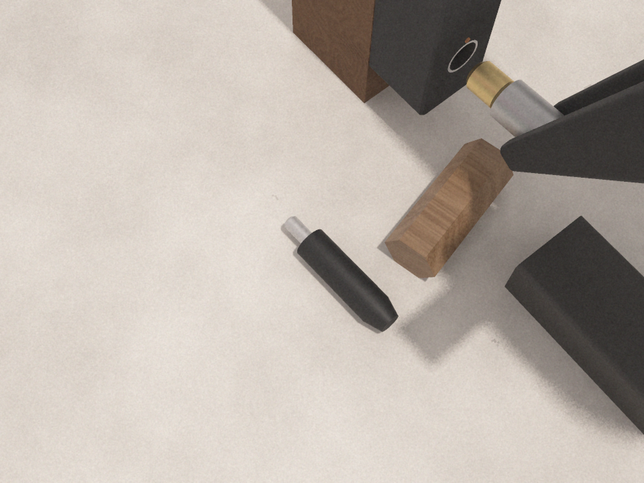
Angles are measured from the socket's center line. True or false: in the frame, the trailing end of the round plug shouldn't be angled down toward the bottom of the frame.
False
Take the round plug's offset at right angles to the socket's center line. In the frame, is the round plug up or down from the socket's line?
It's down from the line in the frame.
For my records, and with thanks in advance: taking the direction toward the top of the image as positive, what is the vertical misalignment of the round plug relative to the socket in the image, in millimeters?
-1 mm
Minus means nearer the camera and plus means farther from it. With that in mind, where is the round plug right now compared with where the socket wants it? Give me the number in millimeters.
-2 mm
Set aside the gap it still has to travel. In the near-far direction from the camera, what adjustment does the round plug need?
Move it farther from the camera.
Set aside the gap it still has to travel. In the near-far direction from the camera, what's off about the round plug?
It's too near the camera.
